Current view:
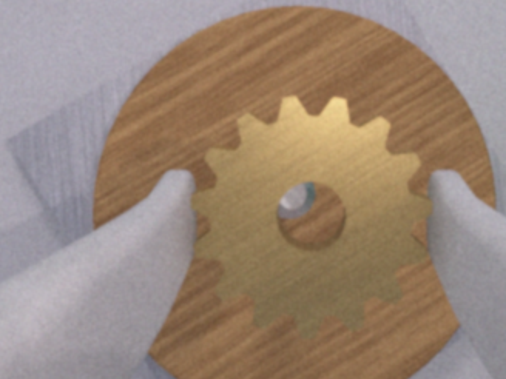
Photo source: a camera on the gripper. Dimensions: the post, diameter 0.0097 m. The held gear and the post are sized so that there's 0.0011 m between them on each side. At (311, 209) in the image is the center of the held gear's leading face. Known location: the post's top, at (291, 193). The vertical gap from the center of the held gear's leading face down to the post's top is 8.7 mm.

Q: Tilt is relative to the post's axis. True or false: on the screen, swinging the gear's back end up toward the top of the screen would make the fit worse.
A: False

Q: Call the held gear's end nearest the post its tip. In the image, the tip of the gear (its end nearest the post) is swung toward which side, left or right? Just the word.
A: right

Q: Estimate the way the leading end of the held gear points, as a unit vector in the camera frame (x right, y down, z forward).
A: [0.00, 0.01, 1.00]

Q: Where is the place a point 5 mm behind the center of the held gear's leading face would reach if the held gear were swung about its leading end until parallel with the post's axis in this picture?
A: (315, 212)

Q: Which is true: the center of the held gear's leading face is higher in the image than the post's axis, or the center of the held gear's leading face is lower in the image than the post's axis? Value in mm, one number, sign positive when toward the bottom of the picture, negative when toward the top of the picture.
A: 2.4

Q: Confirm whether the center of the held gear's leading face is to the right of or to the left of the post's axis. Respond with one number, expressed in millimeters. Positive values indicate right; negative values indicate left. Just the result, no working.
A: 2.3

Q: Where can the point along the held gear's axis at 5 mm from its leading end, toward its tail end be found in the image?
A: (311, 213)

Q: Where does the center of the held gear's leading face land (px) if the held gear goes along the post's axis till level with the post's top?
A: (303, 206)
